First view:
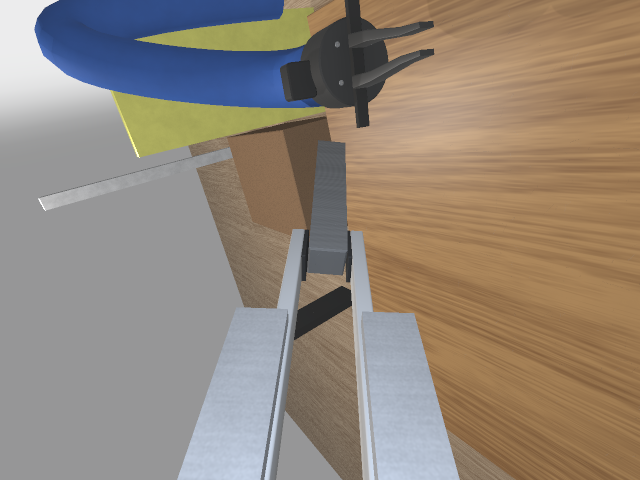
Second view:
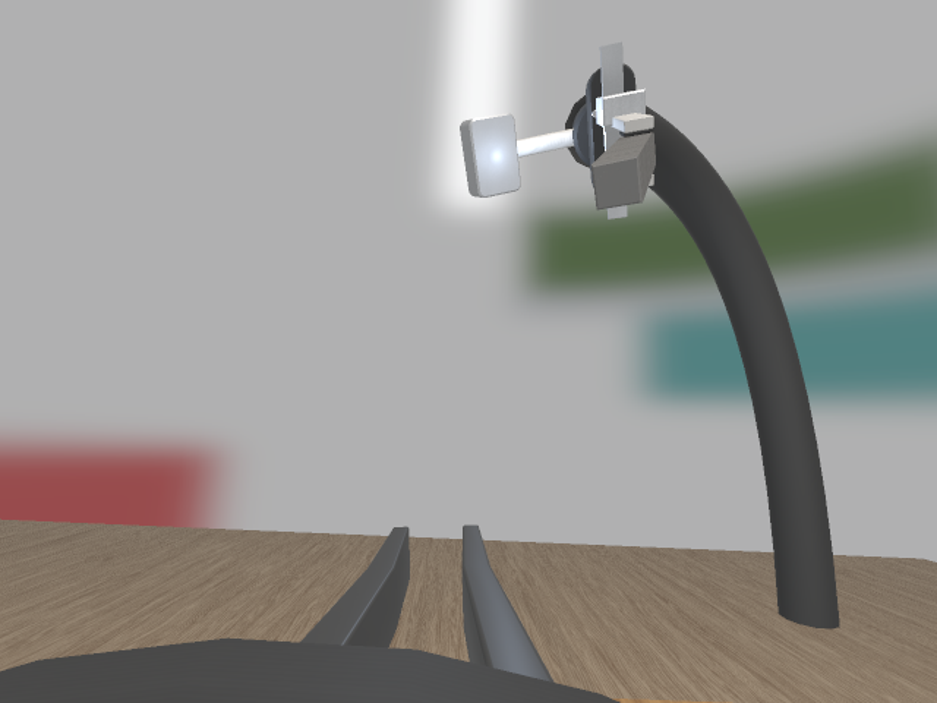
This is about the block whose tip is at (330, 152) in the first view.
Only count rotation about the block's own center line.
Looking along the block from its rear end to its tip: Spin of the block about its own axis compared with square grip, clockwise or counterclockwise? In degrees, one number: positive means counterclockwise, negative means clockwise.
-4
